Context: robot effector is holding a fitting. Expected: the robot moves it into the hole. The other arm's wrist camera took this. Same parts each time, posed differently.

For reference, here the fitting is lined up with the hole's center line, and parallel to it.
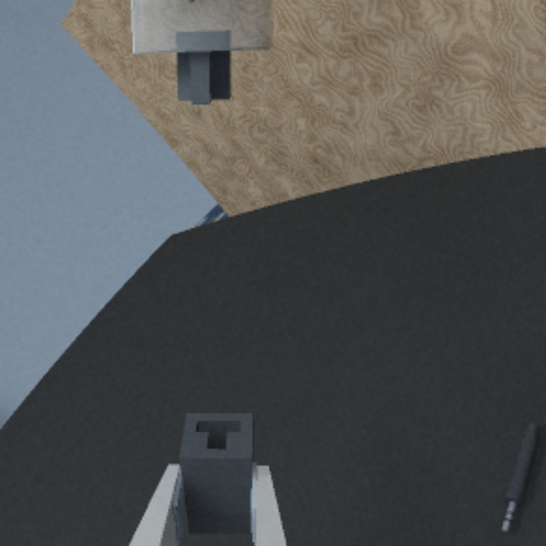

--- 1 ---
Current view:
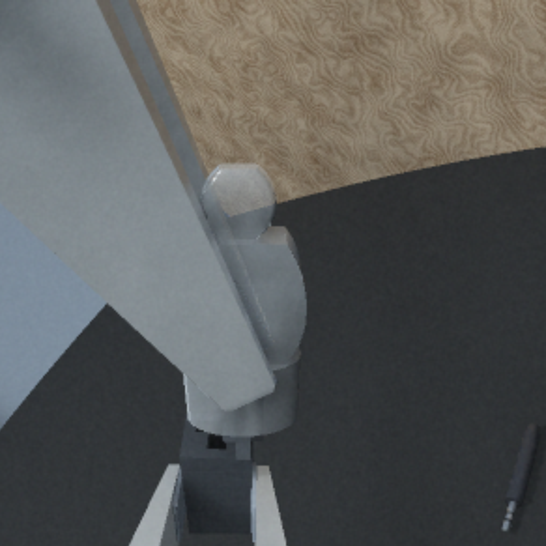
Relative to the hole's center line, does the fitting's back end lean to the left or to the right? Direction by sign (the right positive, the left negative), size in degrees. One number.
-0.1
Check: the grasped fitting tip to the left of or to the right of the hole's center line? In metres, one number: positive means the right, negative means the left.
+0.0053
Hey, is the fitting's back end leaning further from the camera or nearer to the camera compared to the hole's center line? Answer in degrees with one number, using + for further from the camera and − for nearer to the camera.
-3.5
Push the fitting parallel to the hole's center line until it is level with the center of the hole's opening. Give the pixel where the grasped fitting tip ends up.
[243, 450]

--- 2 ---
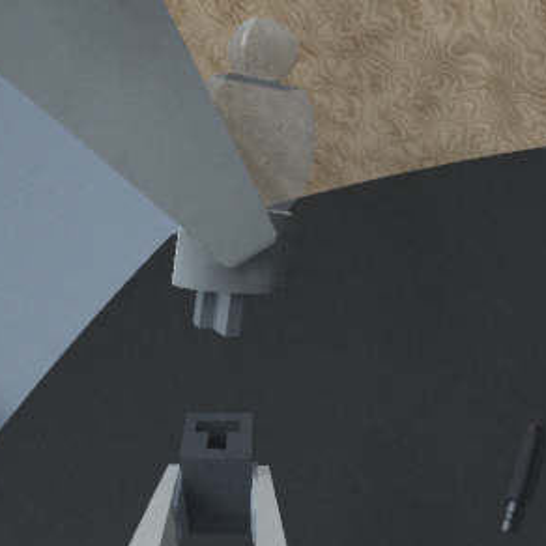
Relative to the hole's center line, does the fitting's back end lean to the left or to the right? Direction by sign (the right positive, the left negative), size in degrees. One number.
+9.4
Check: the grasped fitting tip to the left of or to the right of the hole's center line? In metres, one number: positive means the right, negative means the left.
+0.0020
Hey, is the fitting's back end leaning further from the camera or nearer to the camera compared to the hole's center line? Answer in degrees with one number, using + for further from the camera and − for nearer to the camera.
+14.1
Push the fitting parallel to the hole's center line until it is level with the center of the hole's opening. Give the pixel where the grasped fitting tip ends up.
[226, 434]

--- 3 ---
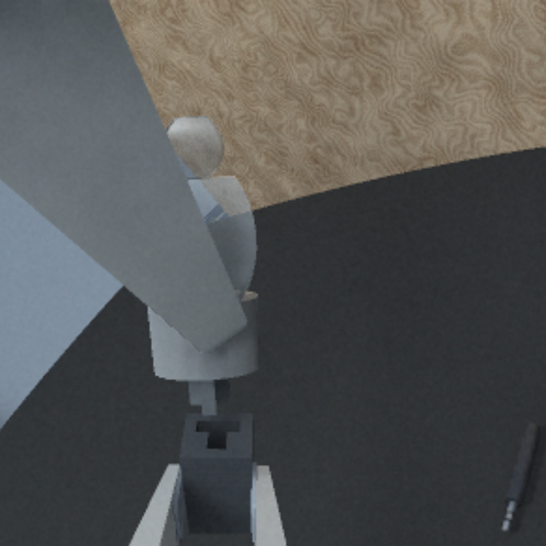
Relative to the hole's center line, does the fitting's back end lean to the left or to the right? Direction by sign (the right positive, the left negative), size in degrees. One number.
-0.9
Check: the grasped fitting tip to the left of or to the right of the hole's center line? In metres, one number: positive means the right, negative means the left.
-0.0012
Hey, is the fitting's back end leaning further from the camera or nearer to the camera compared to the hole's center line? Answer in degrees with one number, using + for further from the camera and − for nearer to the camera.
+11.8
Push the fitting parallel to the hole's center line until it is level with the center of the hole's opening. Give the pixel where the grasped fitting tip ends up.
[211, 431]

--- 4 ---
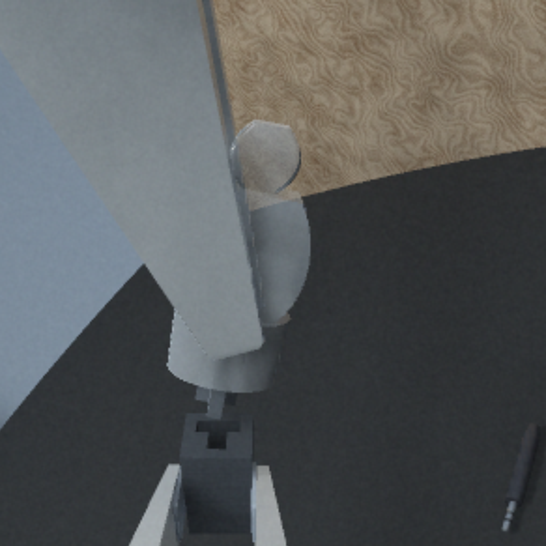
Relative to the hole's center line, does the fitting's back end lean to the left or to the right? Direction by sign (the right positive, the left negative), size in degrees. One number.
+11.1
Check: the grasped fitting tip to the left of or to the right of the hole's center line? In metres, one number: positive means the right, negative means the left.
-0.0003
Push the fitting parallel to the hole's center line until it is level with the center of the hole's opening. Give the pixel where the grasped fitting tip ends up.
[216, 433]

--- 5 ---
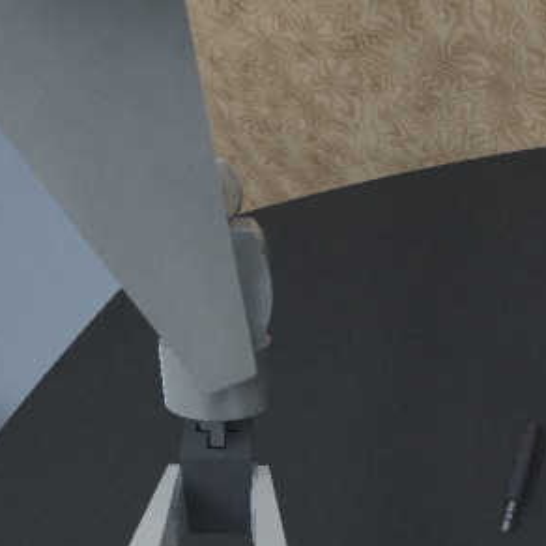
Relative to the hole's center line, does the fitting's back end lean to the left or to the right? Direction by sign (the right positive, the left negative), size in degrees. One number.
+0.1
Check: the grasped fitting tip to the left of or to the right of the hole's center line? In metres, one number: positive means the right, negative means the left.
+0.0003
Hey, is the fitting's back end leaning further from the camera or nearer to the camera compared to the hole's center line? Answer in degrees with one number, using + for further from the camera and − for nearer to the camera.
-0.1
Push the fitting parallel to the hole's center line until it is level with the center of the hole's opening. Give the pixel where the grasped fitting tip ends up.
[219, 434]

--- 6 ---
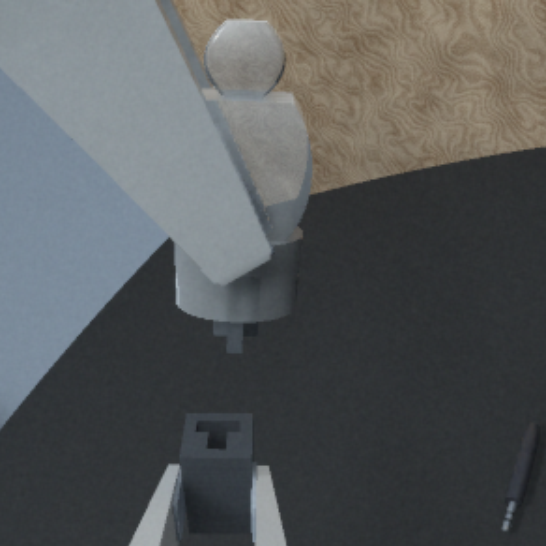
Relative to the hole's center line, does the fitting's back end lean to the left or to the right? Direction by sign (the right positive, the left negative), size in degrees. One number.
+2.1
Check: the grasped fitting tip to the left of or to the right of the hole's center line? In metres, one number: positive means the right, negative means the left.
+0.0043
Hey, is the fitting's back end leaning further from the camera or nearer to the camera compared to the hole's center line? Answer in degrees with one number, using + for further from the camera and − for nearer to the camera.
-6.9
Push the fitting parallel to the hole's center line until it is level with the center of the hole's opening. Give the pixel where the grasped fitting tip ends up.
[238, 435]

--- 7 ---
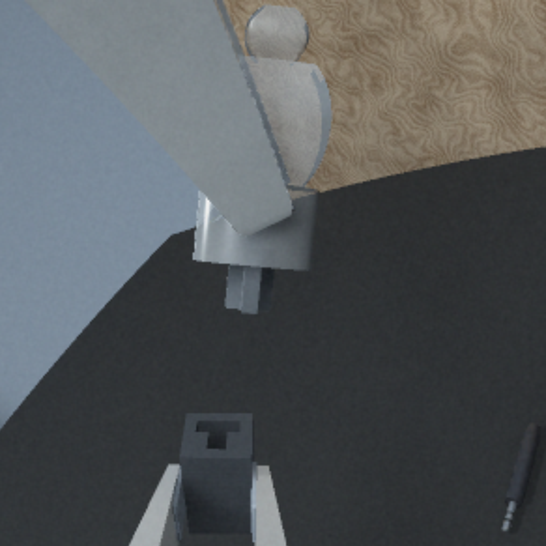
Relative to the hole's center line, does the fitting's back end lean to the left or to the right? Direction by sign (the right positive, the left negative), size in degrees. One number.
+6.6
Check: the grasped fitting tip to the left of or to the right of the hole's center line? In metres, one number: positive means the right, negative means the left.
+0.0068
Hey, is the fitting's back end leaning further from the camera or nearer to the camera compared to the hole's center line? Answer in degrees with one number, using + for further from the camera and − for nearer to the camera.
+20.4
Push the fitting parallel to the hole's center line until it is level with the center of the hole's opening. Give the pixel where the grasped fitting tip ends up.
[249, 434]
